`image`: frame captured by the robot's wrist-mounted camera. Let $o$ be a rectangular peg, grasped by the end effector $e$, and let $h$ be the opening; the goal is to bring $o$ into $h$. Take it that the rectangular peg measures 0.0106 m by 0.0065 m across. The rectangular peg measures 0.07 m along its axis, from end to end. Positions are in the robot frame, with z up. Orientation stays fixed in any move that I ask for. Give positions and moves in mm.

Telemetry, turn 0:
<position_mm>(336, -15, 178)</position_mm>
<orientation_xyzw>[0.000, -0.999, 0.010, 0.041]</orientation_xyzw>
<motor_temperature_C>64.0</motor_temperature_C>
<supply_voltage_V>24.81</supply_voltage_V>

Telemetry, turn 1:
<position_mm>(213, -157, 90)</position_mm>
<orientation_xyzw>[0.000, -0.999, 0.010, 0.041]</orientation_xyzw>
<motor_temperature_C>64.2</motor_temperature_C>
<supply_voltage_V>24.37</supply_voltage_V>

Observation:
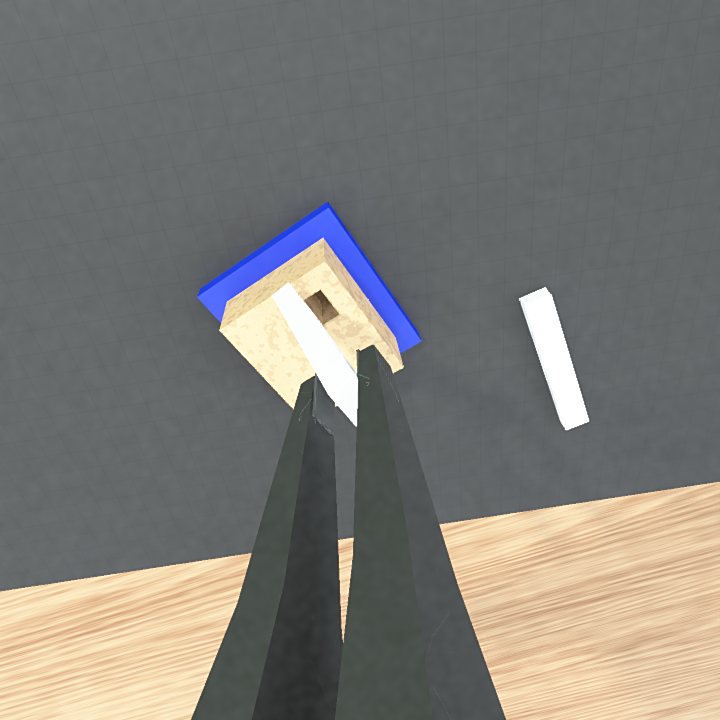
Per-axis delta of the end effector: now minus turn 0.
(-123, -142, -88)
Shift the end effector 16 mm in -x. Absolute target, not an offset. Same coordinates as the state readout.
(197, -157, 90)
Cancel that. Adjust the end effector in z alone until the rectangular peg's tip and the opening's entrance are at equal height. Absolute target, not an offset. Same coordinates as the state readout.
(213, -157, 84)
